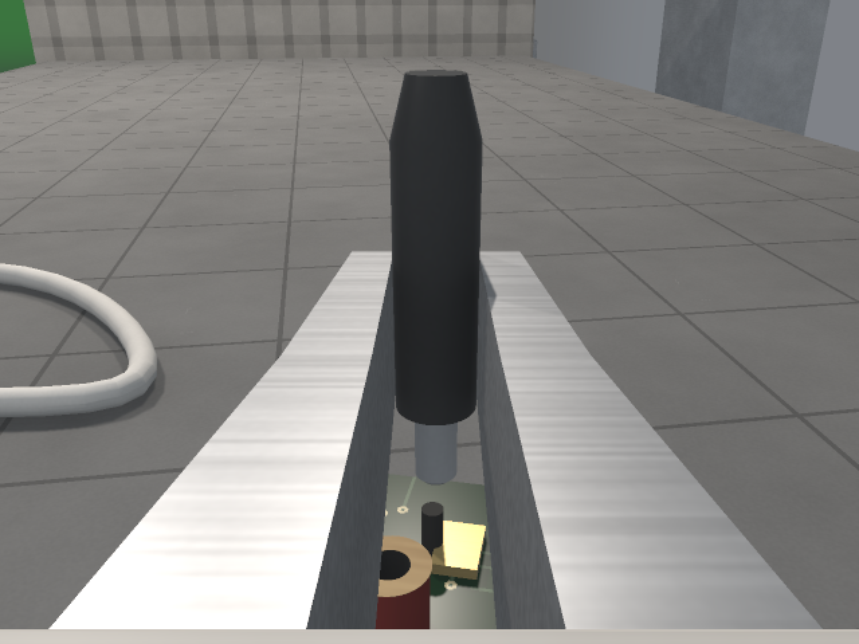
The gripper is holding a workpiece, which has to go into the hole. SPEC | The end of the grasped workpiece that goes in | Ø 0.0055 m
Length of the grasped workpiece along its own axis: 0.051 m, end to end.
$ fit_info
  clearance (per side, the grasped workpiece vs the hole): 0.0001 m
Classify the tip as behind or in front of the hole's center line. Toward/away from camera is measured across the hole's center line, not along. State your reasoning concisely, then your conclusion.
Tip at [436, 476], hole at [389, 564]
Gap along the axis ≈ 10.7 mm
Pushed straight in, it lands at [436, 540]
Its miss has a component of 23.0 px away from the viewer
Scale that way ≈ 5.09 px/mm
Offset = 23.0 / 5.09 = 4.5 mm
Answer: behind
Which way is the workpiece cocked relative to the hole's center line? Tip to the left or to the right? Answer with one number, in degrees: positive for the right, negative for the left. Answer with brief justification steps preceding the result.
Tip at [436, 476]
50 mm back along its center line: [436, 83]
If it were straight, that would be at [436, 83]
The difference has a component of 0.0 px to the left
At about 9.44 px/mm, that's 0.0 / 9.44 = 0.0 mm
Its upper end leans asin(0.0 / 50) = 0° that way
Answer: 0
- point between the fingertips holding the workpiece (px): [435, 315]
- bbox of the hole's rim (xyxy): [367, 550, 410, 580]
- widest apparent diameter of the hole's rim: 43 px
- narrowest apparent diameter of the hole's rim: 30 px
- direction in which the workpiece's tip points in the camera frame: [0.00, 0.92, 0.40]
